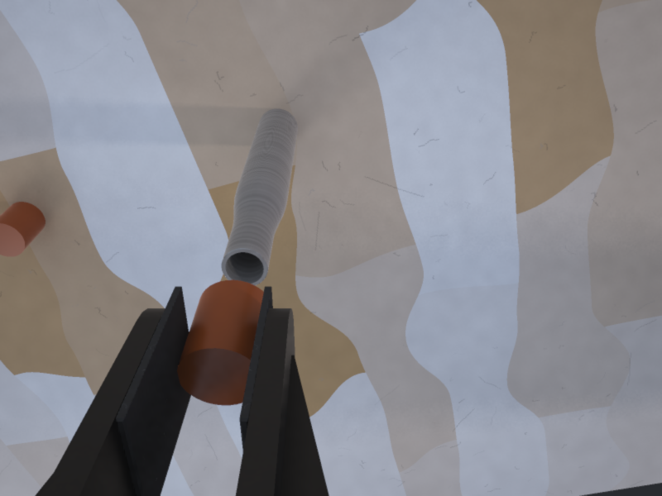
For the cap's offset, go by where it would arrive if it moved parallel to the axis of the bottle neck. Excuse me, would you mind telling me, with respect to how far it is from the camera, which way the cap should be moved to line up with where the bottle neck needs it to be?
Farther from the camera
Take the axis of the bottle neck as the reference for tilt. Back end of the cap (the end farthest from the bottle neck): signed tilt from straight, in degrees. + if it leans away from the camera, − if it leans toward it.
5°
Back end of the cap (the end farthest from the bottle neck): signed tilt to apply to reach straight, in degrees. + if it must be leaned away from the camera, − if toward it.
-5°
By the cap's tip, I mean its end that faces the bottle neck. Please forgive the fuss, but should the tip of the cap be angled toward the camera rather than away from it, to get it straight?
No
